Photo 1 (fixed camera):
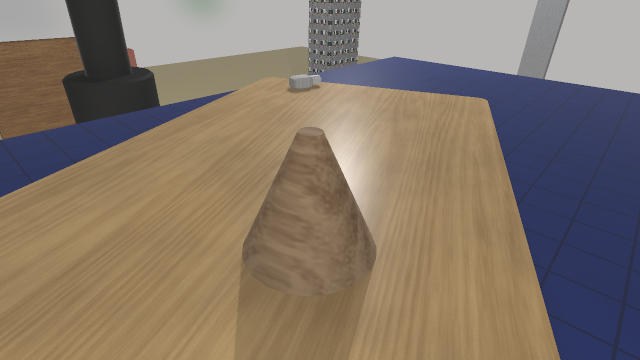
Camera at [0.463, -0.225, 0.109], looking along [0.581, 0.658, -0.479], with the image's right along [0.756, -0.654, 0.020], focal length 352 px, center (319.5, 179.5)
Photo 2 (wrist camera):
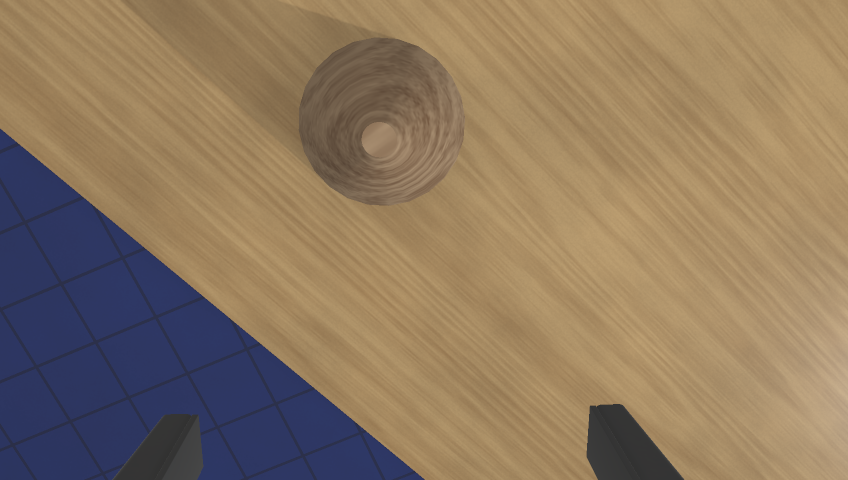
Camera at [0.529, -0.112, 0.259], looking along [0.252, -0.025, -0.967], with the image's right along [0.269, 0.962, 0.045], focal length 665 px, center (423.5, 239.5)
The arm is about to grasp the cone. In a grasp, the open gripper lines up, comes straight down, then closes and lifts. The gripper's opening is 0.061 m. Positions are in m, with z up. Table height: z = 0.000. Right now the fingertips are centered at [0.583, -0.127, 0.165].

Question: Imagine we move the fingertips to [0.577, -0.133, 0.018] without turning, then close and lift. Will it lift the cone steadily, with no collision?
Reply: No.

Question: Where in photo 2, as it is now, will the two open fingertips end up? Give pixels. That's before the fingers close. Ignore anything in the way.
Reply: [293, 213] and [458, 211]

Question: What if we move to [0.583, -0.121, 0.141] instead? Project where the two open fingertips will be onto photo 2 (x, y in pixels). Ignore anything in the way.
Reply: [268, 362] and [583, 356]
